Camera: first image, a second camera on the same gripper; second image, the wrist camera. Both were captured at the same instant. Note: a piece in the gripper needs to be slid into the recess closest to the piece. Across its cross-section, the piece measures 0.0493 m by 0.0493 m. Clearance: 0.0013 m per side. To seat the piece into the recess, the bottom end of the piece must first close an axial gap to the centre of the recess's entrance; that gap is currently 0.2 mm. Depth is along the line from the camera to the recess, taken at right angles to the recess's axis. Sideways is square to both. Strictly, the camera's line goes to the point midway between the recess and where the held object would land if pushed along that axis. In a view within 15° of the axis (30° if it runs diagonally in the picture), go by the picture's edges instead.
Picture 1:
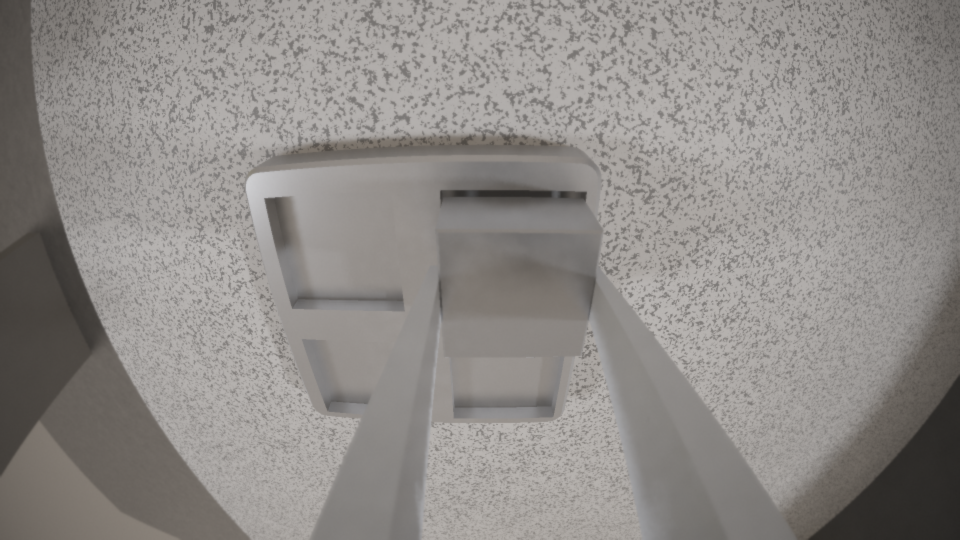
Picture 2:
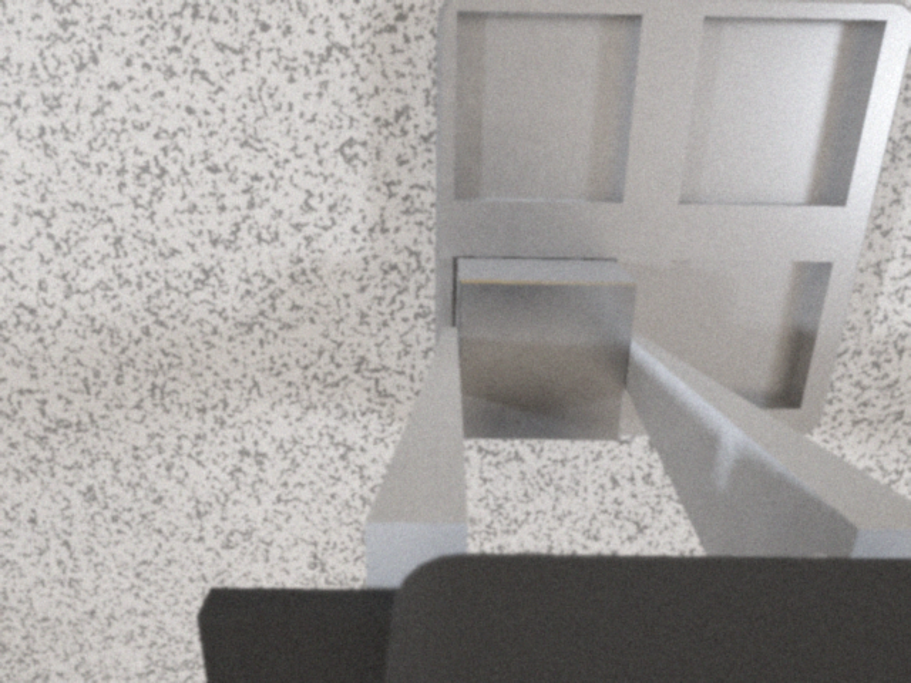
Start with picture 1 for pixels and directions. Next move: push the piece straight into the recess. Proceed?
Yes. It's lined up and straight, so guide it straight in.
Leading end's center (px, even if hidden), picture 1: (511, 258)
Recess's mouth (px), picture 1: (512, 255)
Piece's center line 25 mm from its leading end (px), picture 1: (516, 295)
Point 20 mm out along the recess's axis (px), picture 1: (516, 284)
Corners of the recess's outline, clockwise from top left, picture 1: (439, 190), (587, 191), (571, 311), (446, 311)
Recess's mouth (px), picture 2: (530, 335)
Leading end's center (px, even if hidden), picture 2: (530, 332)
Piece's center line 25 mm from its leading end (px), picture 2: (541, 360)
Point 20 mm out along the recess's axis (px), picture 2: (538, 357)
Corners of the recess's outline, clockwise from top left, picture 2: (452, 256), (617, 258), (601, 407), (450, 405)
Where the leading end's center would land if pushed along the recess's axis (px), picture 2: (530, 332)
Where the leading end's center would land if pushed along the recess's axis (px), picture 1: (511, 257)
